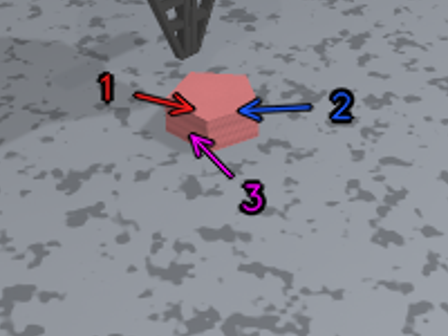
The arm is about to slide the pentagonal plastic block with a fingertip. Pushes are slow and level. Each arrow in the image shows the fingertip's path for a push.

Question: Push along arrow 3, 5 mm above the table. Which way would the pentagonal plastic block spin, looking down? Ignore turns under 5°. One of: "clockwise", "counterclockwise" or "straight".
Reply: clockwise
